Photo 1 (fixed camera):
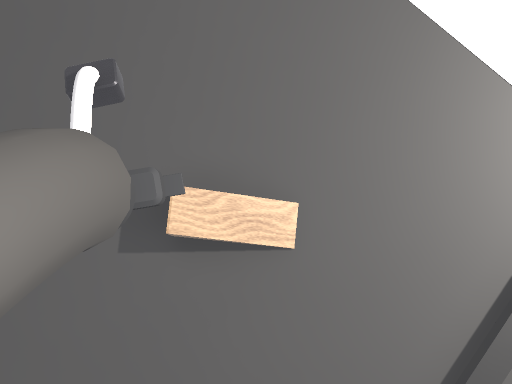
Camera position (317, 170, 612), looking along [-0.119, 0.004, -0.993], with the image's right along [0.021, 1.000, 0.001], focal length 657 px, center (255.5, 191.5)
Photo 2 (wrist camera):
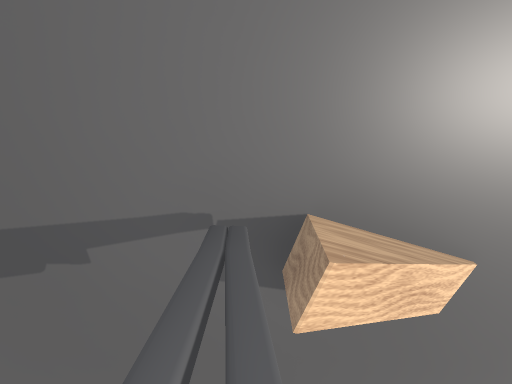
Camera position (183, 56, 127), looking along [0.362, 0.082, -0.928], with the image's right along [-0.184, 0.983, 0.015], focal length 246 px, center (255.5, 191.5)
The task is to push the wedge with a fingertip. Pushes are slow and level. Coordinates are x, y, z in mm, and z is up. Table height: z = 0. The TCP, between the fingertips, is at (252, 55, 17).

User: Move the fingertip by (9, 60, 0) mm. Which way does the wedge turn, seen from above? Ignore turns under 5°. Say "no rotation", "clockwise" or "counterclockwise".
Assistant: no rotation
